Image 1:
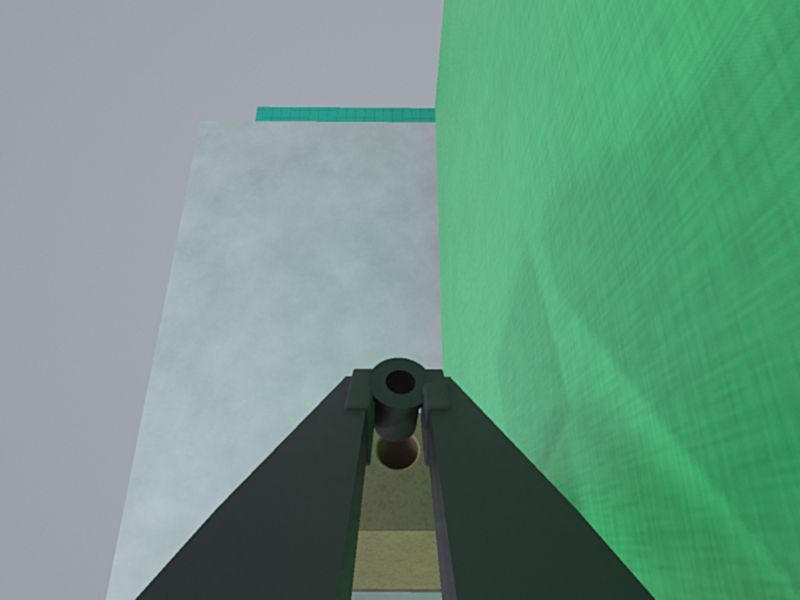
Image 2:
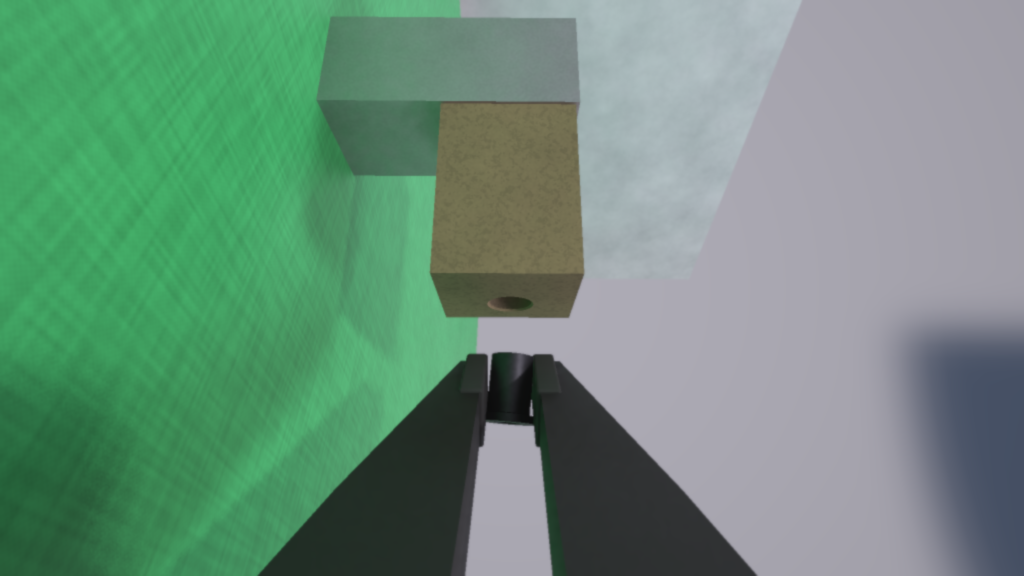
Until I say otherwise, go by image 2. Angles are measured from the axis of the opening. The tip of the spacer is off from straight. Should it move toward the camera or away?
away
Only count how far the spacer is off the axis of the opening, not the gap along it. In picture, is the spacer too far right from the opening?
Yes
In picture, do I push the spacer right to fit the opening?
No
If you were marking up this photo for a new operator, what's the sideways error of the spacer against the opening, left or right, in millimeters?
Right, 1 mm
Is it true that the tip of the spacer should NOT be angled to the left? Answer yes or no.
no
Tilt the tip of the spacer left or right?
Left
